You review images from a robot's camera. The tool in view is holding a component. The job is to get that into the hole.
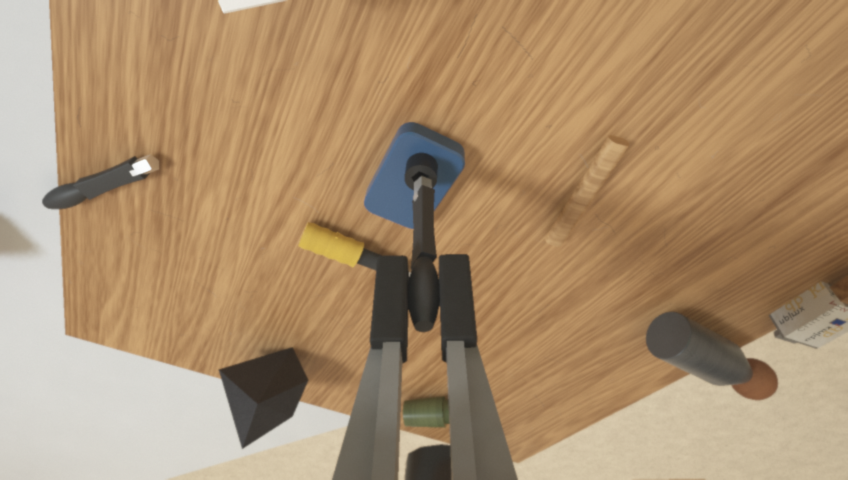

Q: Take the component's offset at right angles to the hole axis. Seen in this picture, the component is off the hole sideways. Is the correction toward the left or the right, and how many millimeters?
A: Toward the left, 1.2 mm
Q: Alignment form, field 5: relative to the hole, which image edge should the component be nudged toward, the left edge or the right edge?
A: Left edge
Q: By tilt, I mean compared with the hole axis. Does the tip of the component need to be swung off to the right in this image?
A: Yes.
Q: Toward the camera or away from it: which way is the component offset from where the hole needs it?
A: Away
